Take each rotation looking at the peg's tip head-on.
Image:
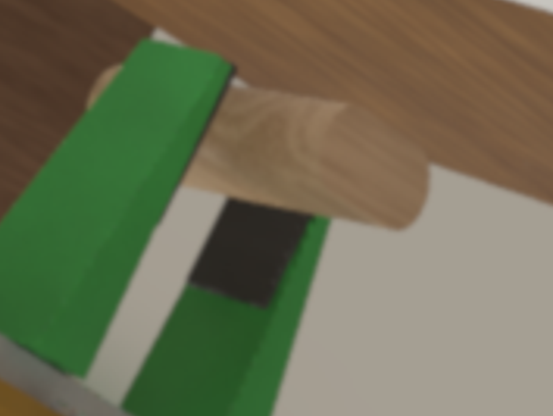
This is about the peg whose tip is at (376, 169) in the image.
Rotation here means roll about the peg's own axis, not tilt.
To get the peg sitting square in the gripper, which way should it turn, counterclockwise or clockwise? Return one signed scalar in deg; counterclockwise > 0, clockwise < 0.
-6
